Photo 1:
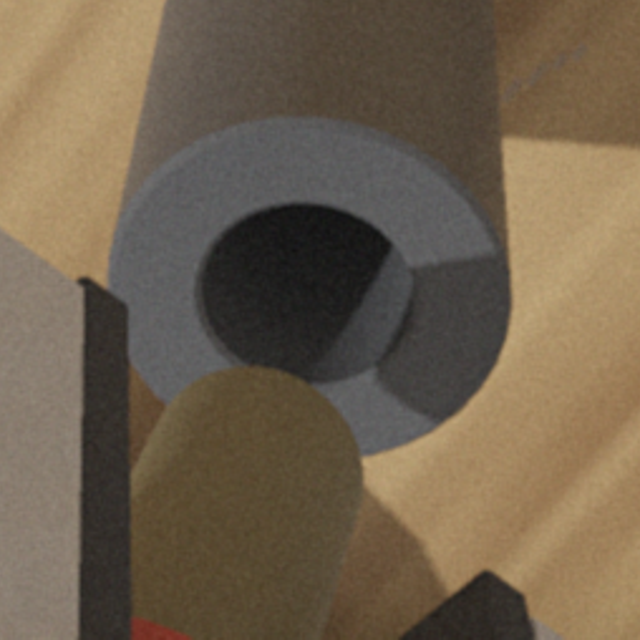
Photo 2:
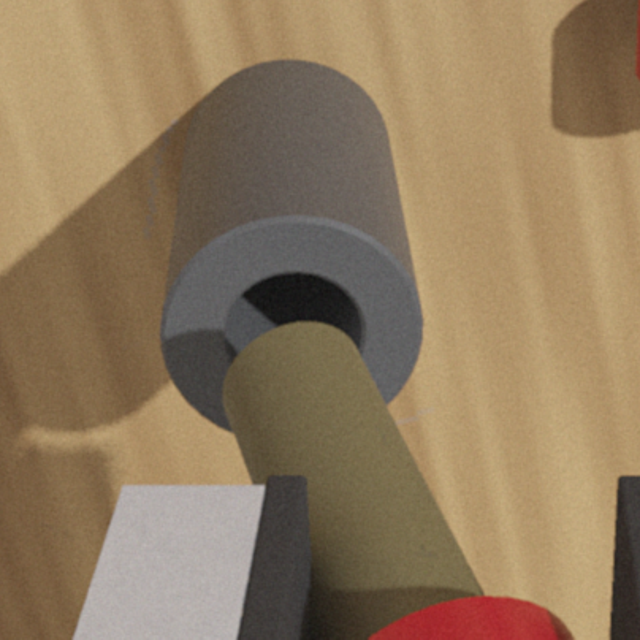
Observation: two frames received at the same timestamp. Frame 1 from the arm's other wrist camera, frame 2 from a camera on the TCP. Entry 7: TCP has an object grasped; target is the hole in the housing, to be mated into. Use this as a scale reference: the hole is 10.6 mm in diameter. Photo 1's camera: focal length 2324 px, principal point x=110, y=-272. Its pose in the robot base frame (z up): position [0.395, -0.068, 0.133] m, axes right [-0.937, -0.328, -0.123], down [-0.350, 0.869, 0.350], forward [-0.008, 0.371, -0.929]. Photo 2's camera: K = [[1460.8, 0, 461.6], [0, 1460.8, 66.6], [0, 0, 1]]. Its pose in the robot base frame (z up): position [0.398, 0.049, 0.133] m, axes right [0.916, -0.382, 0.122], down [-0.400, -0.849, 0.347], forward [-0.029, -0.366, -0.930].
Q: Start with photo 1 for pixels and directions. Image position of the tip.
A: x=256, y=470
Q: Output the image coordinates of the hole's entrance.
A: x=307, y=298
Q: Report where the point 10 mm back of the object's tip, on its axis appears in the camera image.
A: x=214, y=571
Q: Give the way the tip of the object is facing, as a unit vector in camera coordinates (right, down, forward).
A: [0.24, -0.11, 0.97]
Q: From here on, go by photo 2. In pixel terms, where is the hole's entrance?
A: x=293, y=336
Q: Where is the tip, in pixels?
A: x=292, y=382
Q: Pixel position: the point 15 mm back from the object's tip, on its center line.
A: x=358, y=530
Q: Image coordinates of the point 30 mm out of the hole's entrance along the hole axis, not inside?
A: x=300, y=607
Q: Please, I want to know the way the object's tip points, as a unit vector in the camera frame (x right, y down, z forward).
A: [-0.36, -0.41, 0.84]
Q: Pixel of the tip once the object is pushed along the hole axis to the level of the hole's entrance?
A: x=290, y=305
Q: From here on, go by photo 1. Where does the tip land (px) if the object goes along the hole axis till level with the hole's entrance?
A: x=270, y=331
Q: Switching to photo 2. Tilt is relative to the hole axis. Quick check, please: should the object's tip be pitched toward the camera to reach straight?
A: No
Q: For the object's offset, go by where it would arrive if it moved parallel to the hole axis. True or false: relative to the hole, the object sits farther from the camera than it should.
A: False
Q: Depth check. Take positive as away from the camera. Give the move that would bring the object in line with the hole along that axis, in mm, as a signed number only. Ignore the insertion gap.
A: +2.7
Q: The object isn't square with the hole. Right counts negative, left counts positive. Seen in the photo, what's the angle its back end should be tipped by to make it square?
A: 14°
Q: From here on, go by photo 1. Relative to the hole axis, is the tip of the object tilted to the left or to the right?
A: Right
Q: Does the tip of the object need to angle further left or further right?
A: Further left
